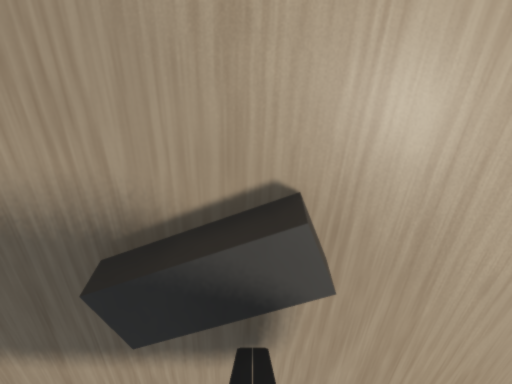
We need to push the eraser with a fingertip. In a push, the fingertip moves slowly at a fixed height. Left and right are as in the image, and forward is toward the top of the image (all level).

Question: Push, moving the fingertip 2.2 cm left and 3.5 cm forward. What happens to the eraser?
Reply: It slides, and turns clockwise by about 30° (seen from above).

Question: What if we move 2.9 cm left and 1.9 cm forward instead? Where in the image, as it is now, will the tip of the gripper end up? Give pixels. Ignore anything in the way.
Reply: (156, 317)
